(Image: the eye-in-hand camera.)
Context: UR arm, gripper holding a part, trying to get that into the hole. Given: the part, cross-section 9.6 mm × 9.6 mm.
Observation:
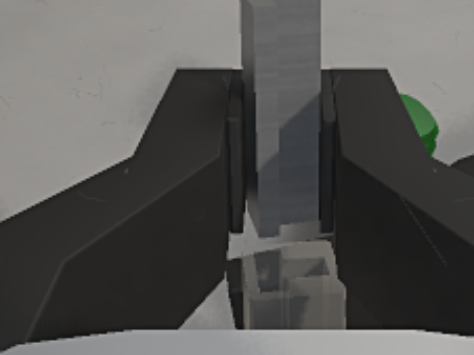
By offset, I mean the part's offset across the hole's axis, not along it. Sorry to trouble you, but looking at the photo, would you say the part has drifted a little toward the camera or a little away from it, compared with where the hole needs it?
toward

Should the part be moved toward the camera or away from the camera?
away from the camera

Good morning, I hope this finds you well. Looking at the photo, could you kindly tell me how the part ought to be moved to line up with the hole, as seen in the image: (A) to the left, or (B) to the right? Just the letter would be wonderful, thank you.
B

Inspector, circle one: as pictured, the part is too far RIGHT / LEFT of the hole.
Left

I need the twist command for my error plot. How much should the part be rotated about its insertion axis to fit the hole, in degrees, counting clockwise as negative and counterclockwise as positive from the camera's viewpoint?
-6°

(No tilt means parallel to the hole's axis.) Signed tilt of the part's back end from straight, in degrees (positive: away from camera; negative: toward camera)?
+3°

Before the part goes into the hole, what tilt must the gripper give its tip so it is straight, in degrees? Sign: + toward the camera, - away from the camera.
-3°

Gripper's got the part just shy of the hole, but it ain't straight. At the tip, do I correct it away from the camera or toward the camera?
Away
